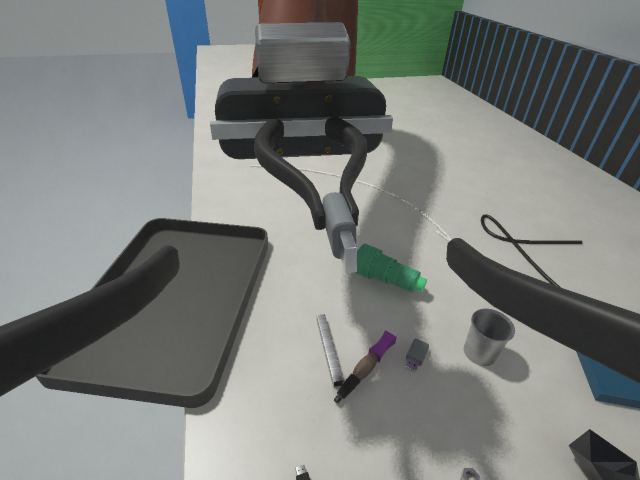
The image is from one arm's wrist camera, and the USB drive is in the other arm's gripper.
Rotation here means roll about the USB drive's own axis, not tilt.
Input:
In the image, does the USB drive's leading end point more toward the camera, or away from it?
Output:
toward
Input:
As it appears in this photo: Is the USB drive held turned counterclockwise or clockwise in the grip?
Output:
counterclockwise
